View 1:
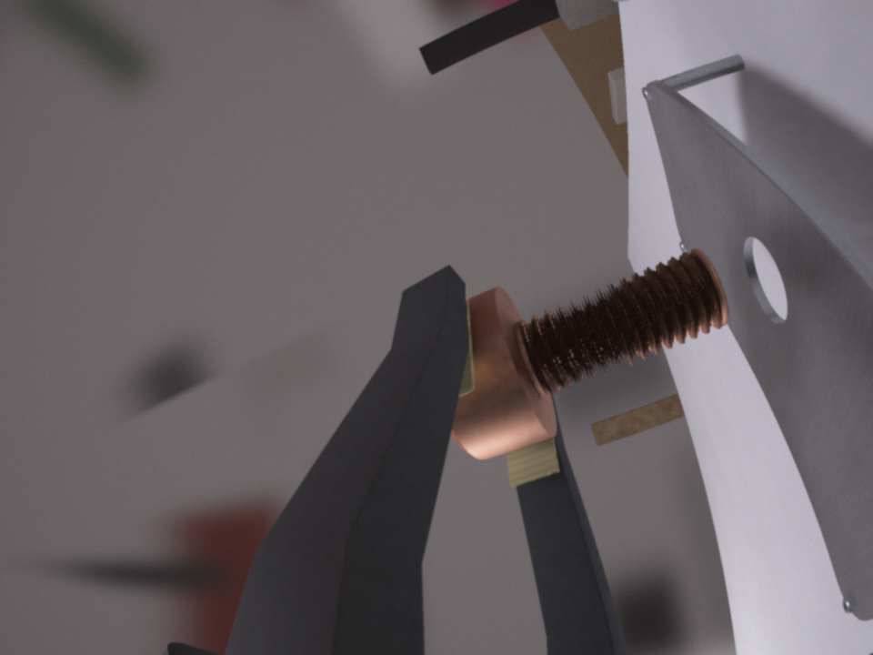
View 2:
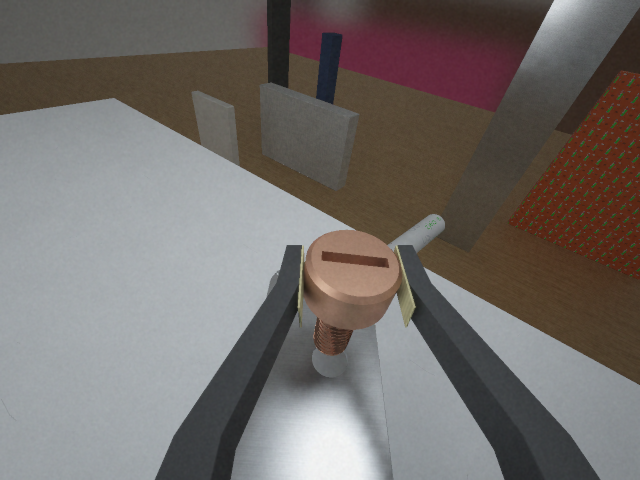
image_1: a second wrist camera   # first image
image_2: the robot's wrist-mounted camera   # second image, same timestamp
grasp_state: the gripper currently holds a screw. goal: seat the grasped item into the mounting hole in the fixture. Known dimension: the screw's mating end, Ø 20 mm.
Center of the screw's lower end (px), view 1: (711, 286)
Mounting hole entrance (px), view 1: (764, 281)
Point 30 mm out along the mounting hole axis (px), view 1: (648, 328)
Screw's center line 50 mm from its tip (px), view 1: (517, 364)
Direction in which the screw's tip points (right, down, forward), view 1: [0.88, -0.37, -0.31]
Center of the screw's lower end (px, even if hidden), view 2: (330, 339)
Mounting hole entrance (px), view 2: (329, 358)
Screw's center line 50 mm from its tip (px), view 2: (347, 285)
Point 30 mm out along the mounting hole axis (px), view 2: (338, 332)
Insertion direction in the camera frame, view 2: [-0.11, 0.72, 0.69]
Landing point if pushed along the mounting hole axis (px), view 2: (327, 348)
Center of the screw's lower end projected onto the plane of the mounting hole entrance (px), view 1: (753, 269)

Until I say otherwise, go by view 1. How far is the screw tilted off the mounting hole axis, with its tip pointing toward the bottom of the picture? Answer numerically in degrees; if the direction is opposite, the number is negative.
-1

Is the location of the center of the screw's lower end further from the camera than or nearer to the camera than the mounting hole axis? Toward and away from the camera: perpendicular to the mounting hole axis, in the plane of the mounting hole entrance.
Further

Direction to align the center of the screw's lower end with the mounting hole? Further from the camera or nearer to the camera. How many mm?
Nearer, 5 mm

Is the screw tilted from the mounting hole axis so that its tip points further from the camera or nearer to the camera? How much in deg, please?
Further, 1°

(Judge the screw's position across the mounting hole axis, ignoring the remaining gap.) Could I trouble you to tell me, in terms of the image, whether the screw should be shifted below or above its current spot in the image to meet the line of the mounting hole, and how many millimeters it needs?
Below, 4 mm

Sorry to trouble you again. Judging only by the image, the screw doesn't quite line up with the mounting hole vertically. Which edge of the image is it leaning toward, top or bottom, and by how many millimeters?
Top, 4 mm

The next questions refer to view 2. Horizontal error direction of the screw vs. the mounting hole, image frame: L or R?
L

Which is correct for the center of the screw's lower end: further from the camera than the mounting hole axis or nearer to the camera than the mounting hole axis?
Further

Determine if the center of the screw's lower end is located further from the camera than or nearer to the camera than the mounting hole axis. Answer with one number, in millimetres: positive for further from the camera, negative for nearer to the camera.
5
